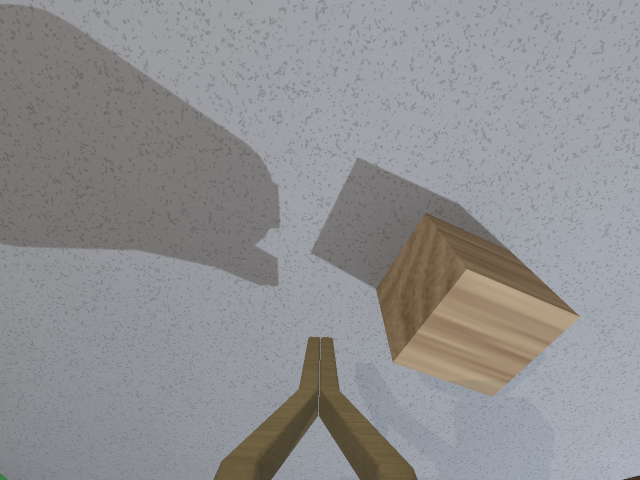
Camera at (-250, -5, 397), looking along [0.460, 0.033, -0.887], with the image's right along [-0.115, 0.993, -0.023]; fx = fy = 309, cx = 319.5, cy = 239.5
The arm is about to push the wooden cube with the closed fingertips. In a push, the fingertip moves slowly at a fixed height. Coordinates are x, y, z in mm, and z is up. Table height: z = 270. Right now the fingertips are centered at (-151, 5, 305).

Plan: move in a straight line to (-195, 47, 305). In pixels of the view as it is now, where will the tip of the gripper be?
(453, 273)

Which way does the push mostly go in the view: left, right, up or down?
right

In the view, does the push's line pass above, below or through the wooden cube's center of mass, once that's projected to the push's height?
Above it

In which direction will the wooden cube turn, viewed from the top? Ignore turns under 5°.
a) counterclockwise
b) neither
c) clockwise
c
